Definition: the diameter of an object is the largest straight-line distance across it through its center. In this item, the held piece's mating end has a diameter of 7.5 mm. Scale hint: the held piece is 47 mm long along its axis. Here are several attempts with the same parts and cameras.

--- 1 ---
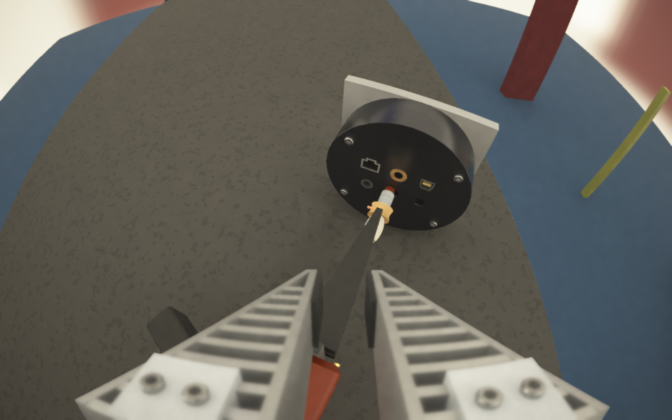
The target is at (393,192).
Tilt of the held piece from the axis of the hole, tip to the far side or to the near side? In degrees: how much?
2.4° to the near side
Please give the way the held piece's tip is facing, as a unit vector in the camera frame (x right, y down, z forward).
[0.41, -0.77, 0.50]

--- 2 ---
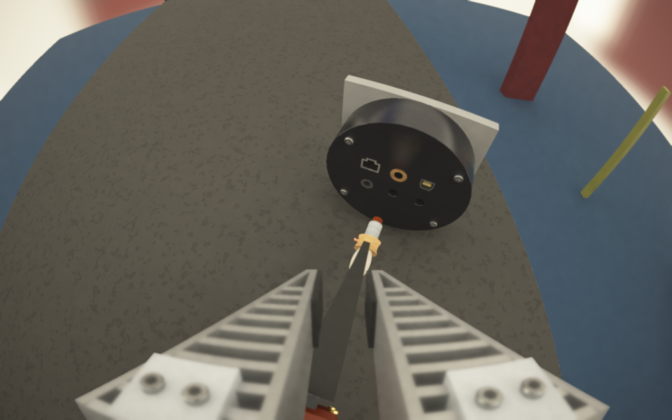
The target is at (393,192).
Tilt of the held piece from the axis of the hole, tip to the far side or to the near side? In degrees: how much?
0.6° to the near side
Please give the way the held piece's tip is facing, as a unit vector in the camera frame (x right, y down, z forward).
[0.38, -0.76, 0.53]

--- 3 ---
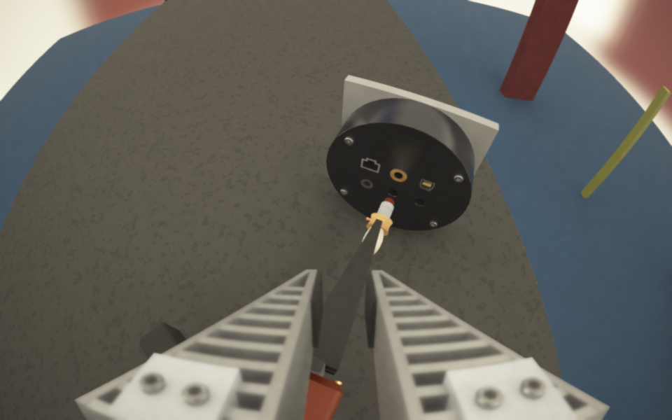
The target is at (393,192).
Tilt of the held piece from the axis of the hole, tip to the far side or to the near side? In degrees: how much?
0.2° to the far side
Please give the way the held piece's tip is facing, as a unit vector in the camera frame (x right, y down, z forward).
[0.41, -0.74, 0.53]

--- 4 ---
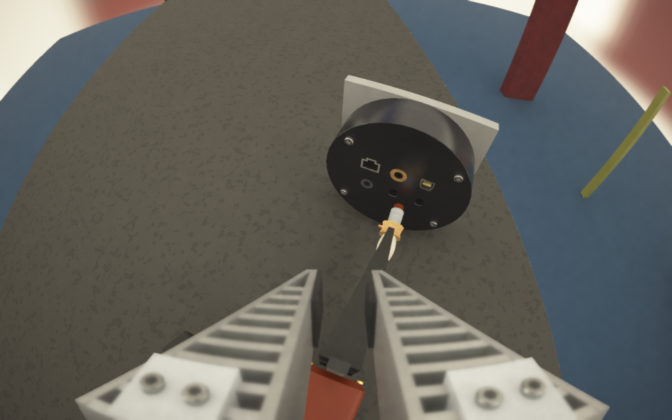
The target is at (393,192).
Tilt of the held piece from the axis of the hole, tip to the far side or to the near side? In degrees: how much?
4.1° to the near side
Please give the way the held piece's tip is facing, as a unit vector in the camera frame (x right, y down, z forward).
[0.35, -0.80, 0.48]

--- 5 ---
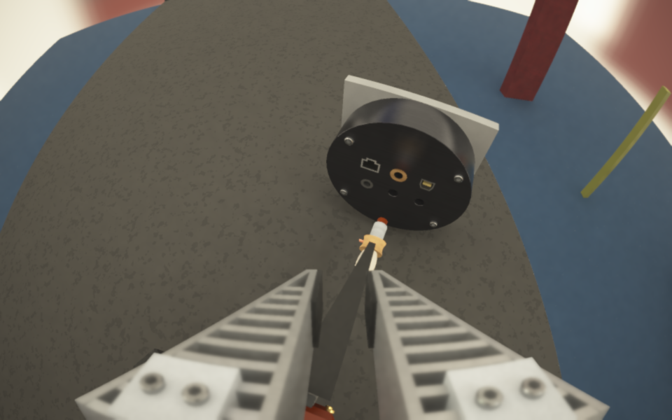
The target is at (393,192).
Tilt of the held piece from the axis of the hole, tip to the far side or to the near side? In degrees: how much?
0.0°
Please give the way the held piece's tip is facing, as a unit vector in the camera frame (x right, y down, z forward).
[0.38, -0.75, 0.54]

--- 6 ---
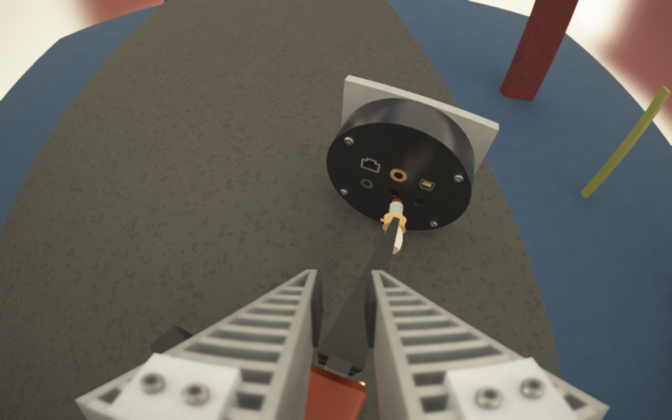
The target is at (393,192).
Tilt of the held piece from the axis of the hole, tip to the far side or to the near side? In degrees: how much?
9.9° to the far side
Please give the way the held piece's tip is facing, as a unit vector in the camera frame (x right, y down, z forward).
[0.21, -0.70, 0.69]
